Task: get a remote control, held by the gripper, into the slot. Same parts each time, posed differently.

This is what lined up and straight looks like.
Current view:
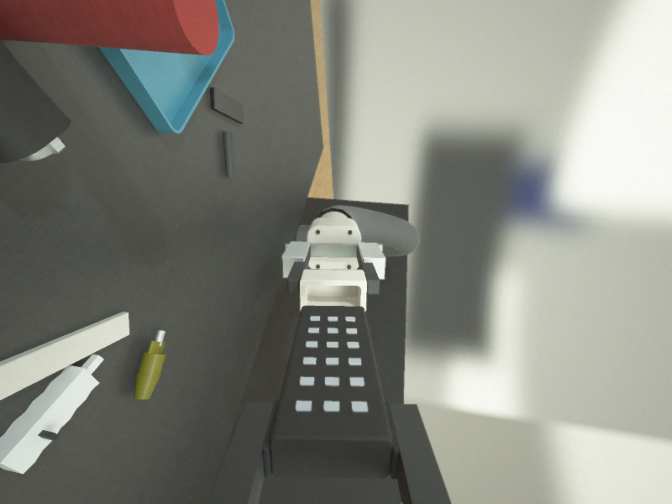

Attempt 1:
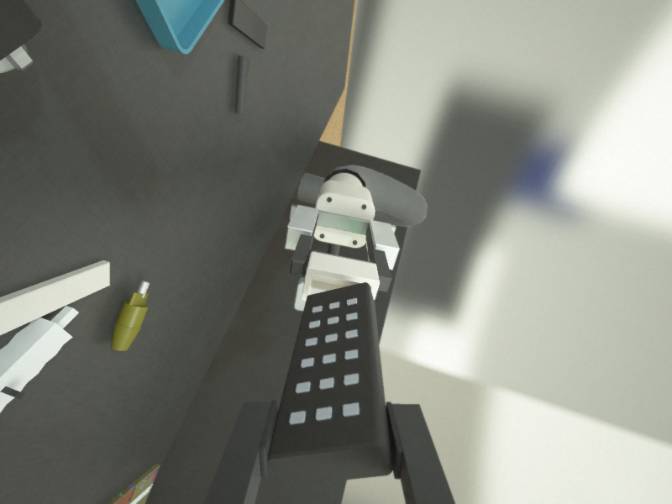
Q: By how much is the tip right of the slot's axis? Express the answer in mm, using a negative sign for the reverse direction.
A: 1
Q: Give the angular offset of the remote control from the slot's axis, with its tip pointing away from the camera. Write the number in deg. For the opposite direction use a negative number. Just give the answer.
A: 0

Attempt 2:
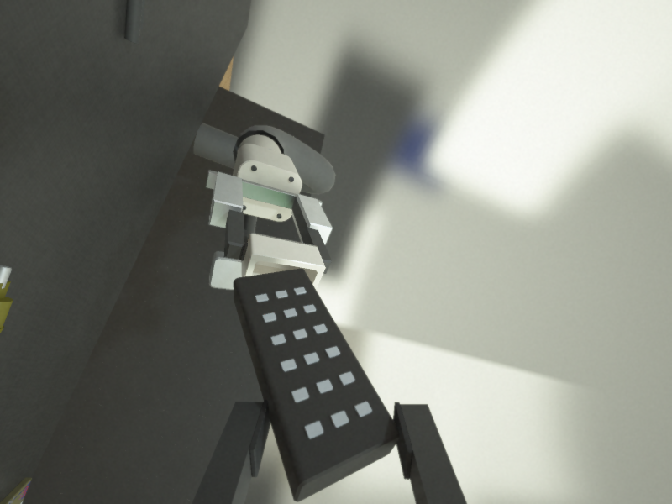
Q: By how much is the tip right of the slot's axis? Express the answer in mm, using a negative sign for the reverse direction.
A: -9
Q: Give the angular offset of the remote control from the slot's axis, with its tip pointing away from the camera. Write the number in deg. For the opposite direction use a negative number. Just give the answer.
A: -5

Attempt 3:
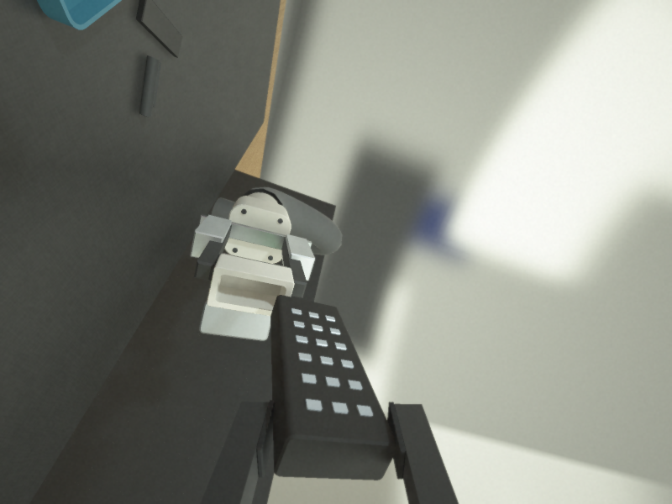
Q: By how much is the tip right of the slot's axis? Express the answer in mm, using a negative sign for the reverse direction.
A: 29
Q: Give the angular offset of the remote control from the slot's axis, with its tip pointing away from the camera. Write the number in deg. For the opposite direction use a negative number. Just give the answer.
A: 0

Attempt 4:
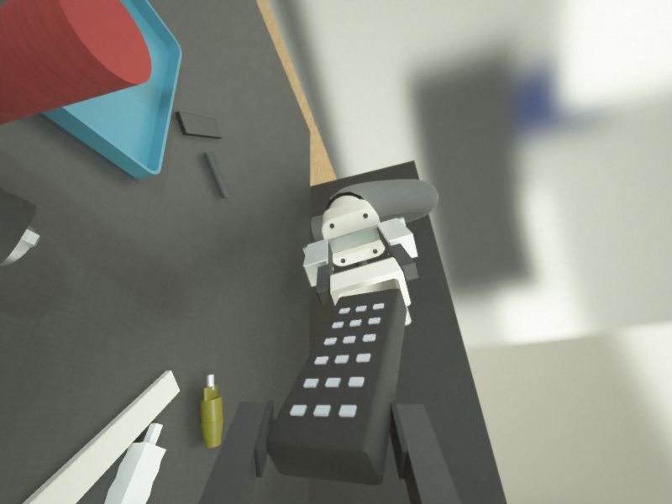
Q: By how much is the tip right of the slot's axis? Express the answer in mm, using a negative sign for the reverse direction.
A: 0

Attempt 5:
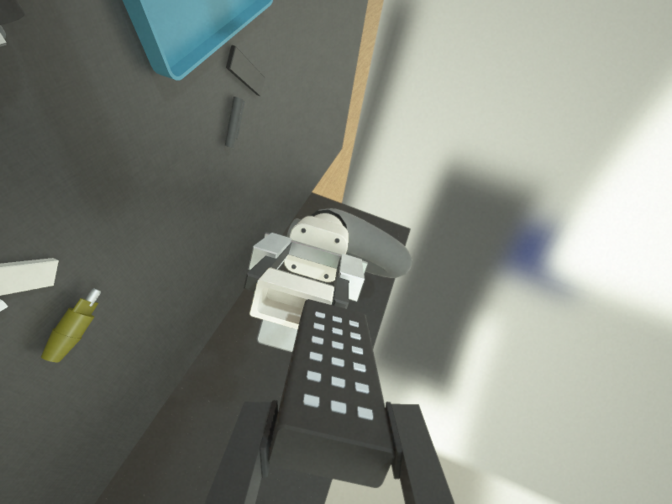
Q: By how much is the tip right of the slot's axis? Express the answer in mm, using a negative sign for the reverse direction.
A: 25
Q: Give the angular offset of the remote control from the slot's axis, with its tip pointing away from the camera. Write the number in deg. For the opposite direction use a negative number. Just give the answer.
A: 0

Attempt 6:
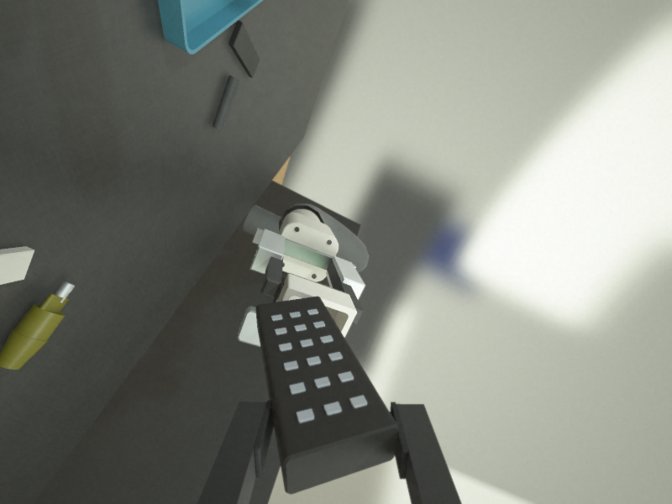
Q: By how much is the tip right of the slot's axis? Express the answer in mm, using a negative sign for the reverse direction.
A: -15
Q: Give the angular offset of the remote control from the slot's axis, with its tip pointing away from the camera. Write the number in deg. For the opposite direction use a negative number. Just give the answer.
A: -3

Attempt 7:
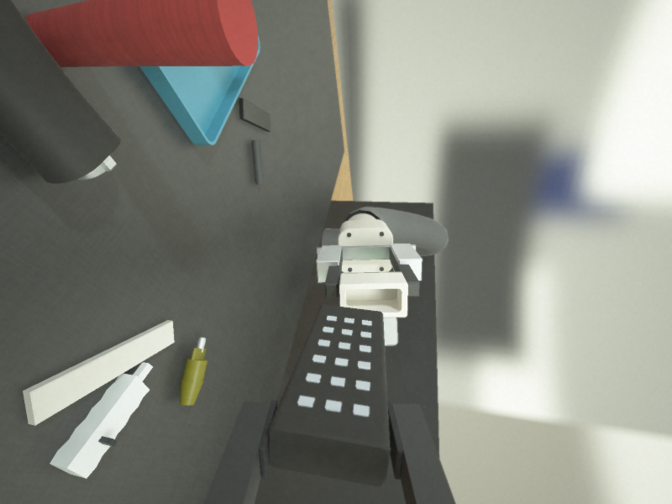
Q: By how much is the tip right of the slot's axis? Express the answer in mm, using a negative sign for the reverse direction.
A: -15
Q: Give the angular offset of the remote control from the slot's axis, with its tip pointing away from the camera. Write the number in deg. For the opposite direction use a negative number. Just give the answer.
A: 1
